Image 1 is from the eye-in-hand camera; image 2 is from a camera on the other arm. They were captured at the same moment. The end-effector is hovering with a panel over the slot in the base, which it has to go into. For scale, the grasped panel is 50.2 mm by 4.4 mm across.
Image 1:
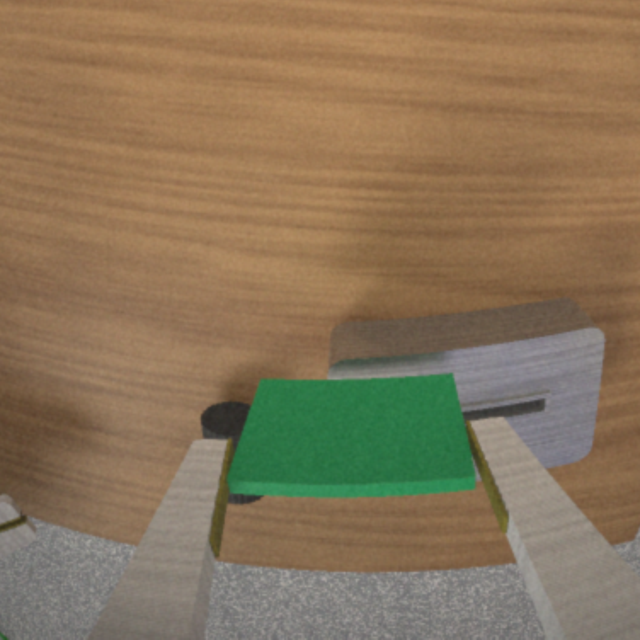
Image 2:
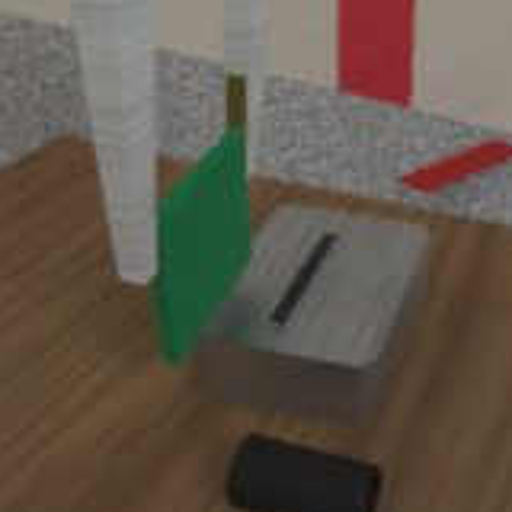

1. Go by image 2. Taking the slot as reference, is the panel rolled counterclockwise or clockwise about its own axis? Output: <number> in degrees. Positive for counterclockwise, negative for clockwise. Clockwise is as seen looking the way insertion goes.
0
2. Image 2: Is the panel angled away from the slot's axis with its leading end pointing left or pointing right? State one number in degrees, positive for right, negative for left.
+1
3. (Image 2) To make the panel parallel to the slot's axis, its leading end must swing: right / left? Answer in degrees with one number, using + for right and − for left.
-1
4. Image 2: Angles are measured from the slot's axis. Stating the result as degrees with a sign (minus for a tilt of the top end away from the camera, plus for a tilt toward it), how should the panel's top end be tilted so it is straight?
-3°
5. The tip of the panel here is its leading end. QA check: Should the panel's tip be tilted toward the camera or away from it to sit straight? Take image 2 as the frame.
The tip should be tilted 3° toward the camera.
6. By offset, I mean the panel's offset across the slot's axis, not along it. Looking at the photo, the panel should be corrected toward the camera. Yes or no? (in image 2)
No
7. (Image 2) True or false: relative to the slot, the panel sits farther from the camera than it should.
False
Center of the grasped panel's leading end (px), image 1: (356, 384)
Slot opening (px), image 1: (458, 418)
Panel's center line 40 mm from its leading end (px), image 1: (350, 486)
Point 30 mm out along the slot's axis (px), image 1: (479, 487)
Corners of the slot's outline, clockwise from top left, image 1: (367, 420), (545, 398), (544, 410), (368, 433)
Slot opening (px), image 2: (305, 274)
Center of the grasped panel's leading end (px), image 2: (211, 306)
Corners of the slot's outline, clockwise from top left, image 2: (323, 232), (338, 234), (284, 324), (267, 321)
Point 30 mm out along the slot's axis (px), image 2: (304, 182)
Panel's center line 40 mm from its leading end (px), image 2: (197, 177)
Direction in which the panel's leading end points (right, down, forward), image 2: [0.01, 0.90, 0.43]
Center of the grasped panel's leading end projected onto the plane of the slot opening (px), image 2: (212, 315)
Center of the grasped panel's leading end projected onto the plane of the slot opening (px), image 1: (356, 379)
